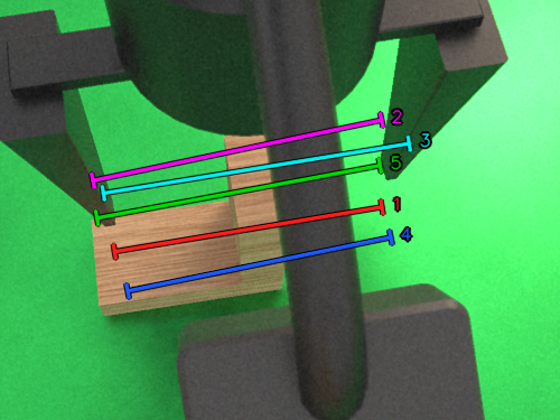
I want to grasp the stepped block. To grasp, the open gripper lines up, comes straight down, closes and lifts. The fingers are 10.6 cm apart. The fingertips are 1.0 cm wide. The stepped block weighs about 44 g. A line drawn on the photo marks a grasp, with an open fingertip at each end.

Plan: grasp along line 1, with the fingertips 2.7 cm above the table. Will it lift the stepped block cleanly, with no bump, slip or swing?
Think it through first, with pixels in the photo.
Open fingertips: [114, 251] and [381, 207]
Way in: clear.
The fingers overlap it by 4.6 cm from their tips.
Width at the pads: 1.6 cm
Once gripped, the pads press on it head-on.
Weight: about 44 g
Center of mass: [217, 235], 1.5 cm horizontally from the middle of where it's gripped
The pads can hold that.
Answer: Yes.
